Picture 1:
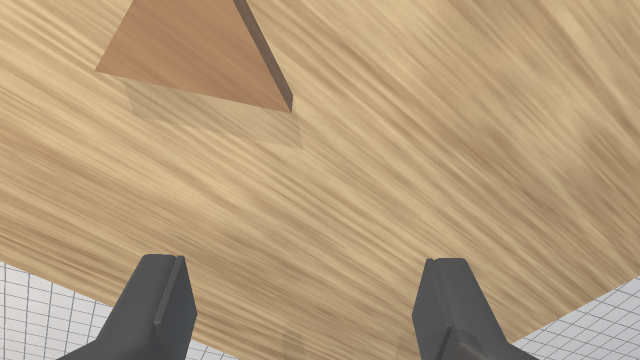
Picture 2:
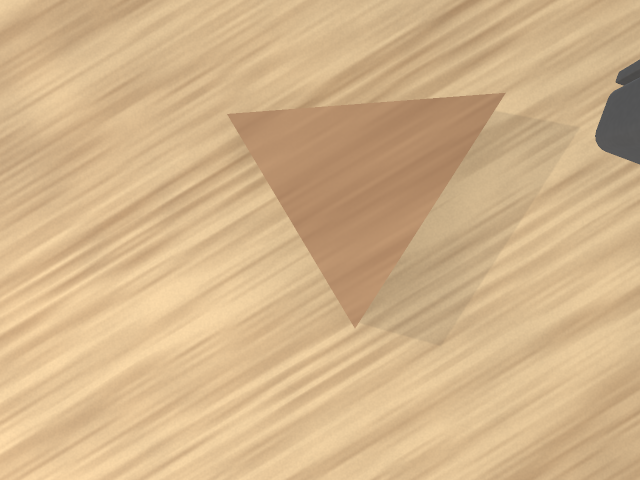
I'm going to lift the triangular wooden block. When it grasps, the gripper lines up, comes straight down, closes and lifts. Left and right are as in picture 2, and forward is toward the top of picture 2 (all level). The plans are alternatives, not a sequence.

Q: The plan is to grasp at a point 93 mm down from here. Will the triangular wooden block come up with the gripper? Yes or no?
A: No

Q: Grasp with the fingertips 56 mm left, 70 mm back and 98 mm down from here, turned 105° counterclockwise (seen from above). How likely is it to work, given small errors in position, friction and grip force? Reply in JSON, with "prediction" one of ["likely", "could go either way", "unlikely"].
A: {"prediction": "could go either way"}

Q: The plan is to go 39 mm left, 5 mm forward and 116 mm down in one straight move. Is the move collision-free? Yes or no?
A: No

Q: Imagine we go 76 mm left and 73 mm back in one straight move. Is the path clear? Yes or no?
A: Yes
